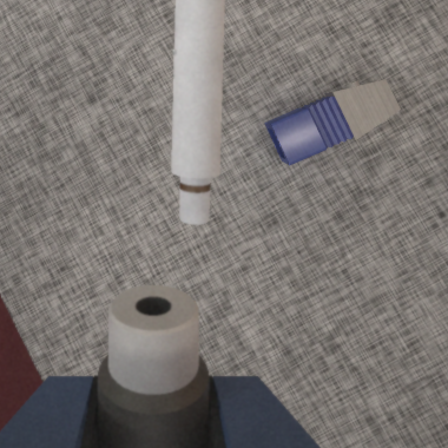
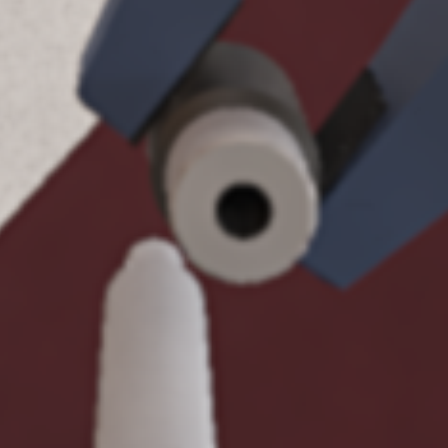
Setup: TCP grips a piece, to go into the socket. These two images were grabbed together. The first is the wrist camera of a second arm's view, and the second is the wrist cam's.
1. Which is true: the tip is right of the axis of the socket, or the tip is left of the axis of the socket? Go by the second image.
Left
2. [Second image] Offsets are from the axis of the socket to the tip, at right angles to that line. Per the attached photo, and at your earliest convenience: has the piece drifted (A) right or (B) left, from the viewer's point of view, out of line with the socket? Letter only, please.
B
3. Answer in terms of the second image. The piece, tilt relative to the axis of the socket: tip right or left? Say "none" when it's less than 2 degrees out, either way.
none
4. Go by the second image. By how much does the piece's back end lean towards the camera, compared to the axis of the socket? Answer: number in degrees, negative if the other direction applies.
+0.2
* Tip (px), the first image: (194, 219)
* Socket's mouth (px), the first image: (153, 305)
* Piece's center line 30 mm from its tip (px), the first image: (199, 21)
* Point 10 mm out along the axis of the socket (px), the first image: (153, 236)
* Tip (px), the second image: (154, 267)
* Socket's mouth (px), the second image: (243, 211)
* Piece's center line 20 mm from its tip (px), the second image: (154, 389)
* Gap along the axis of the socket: 10.6 mm
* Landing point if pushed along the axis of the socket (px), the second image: (151, 216)
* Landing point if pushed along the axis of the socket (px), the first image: (193, 287)
